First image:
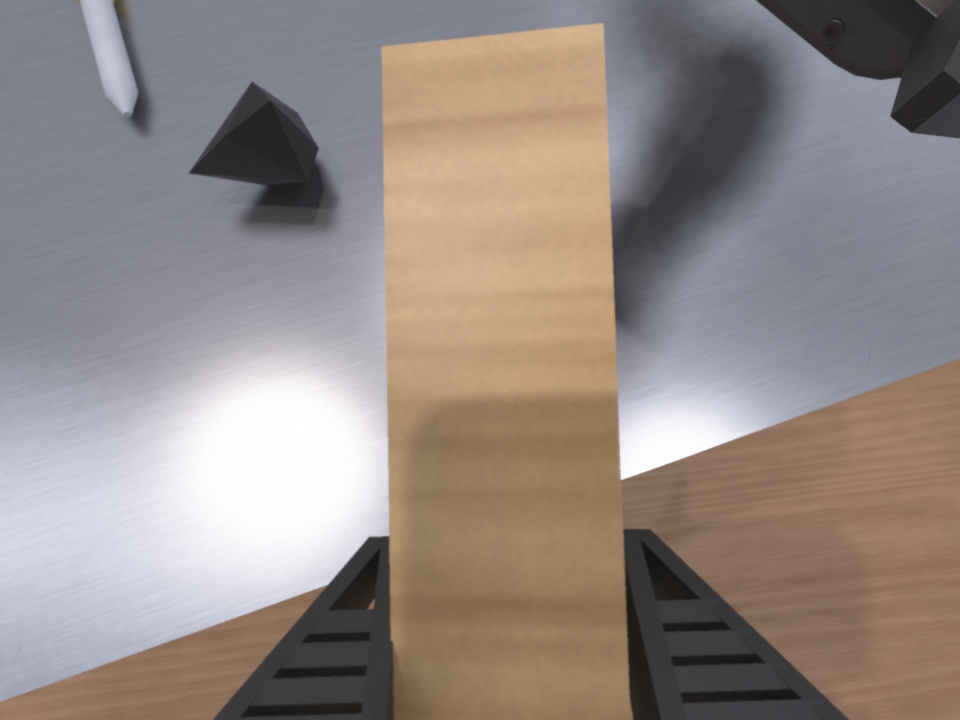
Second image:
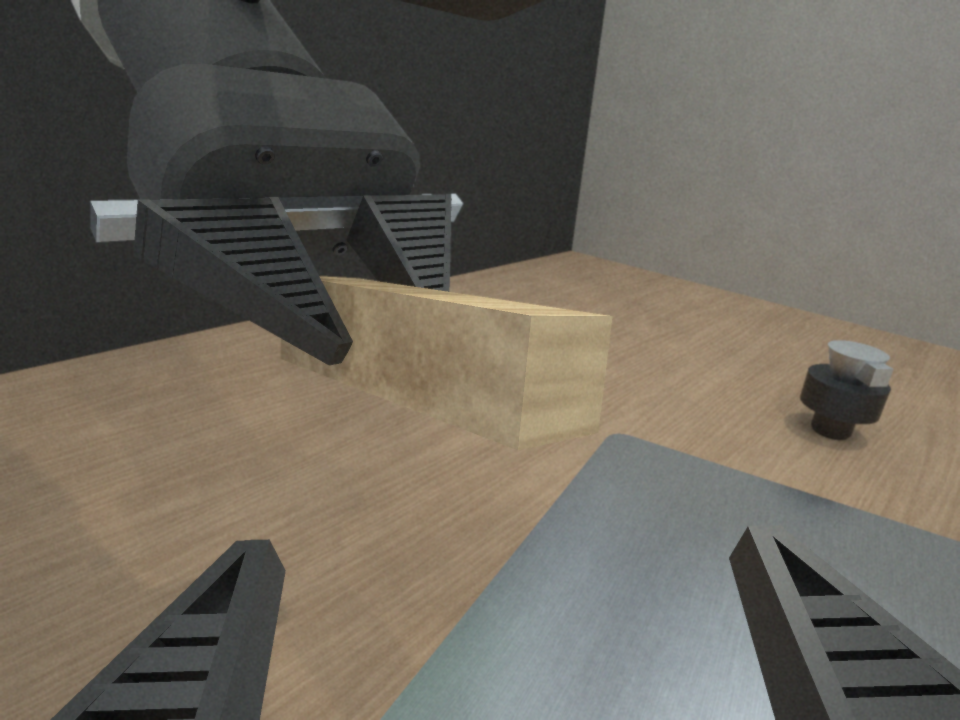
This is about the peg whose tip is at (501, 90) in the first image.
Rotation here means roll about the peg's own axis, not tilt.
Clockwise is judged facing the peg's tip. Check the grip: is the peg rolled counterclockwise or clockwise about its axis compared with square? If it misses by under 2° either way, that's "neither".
clockwise
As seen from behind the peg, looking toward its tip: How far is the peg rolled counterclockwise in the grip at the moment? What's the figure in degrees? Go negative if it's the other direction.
+8.6
